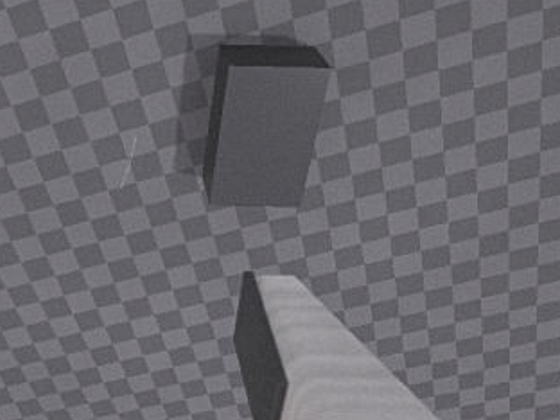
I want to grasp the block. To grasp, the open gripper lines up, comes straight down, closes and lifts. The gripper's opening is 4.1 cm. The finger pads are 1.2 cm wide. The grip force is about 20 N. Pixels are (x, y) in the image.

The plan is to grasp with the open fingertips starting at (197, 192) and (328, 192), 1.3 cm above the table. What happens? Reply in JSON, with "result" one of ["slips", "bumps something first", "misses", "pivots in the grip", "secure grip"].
{"result": "secure grip"}
